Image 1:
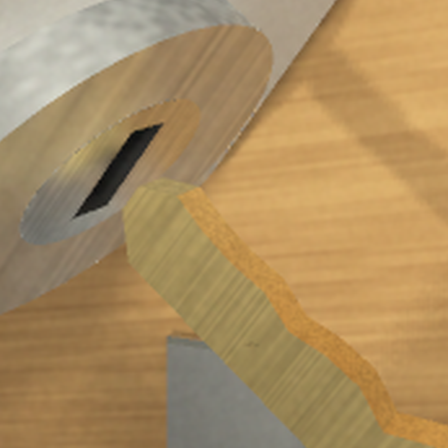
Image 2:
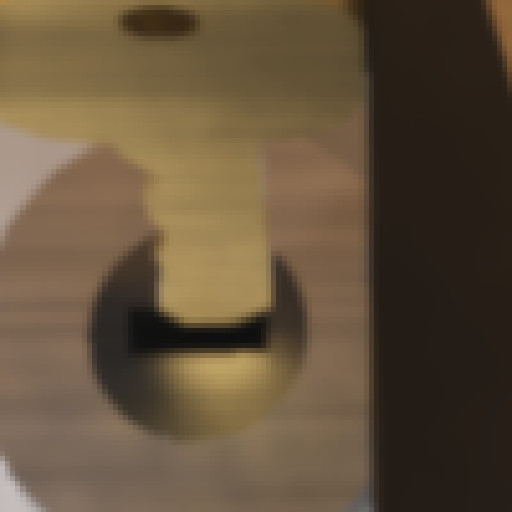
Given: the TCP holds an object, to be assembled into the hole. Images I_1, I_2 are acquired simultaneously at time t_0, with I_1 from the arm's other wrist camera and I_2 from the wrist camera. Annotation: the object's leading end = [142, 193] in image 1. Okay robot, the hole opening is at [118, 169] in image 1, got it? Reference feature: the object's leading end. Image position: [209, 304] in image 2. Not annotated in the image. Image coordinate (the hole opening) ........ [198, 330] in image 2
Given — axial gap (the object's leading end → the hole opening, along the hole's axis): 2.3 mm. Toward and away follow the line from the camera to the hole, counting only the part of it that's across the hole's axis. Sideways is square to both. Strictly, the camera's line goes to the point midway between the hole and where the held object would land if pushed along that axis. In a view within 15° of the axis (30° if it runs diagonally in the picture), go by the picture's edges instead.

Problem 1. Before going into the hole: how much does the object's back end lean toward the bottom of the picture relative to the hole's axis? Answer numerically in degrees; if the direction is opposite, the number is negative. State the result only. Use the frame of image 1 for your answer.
0

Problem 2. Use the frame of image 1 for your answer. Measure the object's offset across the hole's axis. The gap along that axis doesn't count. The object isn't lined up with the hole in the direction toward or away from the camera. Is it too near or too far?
Too far

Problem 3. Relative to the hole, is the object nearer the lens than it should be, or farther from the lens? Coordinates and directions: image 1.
Farther
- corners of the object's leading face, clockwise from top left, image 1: [138, 186], [162, 177], [146, 199], [122, 209]
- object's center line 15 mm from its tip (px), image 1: [274, 326]
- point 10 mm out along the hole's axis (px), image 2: [188, 280]
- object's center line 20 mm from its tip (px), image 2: [192, 195]
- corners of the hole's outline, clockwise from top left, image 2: [128, 307], [268, 304], [267, 354], [127, 356]
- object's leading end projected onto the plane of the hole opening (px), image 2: [211, 315]
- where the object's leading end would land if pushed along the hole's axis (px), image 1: [123, 173]
